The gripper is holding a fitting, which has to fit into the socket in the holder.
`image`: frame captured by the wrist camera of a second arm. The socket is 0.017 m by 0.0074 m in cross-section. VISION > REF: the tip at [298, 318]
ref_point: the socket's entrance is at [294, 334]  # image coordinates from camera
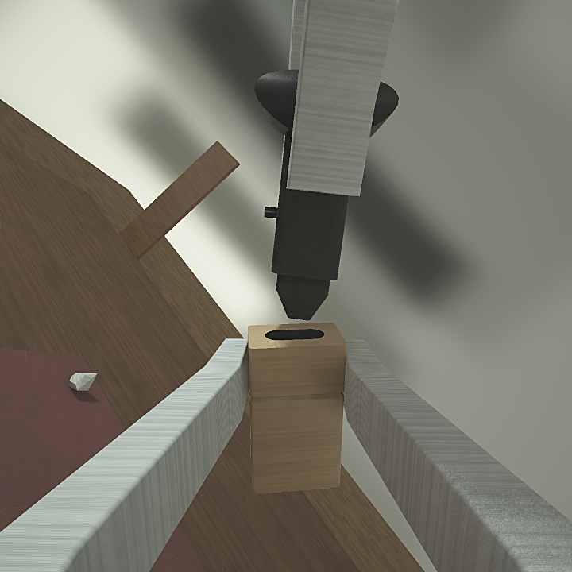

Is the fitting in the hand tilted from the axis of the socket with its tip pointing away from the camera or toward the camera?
Toward

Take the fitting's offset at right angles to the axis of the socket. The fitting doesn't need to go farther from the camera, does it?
No, it doesn't.

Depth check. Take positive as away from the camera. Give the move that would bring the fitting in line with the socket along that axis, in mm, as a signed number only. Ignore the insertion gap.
-5.3

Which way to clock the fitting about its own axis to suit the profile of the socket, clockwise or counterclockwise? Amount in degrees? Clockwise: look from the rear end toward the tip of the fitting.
Counterclockwise, 10.4°

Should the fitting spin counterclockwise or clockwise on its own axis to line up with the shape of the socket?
Counterclockwise

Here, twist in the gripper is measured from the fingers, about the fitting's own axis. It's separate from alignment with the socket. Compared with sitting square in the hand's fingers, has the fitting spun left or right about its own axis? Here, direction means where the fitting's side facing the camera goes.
Left

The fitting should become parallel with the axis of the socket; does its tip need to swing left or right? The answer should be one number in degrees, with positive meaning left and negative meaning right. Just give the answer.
-6.0

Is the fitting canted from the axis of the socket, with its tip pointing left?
Yes

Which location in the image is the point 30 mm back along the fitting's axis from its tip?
[311, 215]

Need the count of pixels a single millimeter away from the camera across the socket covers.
1.4

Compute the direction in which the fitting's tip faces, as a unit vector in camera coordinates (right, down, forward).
[-0.11, 0.97, 0.21]

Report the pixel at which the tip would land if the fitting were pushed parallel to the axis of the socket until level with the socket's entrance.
[298, 327]
